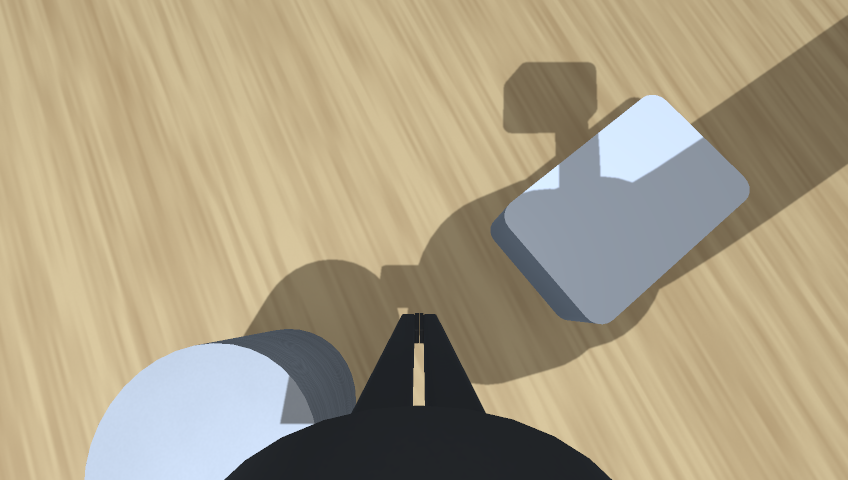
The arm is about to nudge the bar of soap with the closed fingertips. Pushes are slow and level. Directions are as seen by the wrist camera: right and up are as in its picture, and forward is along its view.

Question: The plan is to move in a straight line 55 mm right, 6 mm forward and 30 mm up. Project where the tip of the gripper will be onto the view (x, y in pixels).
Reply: (541, 249)

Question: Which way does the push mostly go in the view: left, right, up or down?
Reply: right

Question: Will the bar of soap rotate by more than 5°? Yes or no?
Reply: No

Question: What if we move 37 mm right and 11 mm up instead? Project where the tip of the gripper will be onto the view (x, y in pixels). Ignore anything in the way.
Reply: (505, 293)

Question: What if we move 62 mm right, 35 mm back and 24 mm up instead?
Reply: (607, 271)
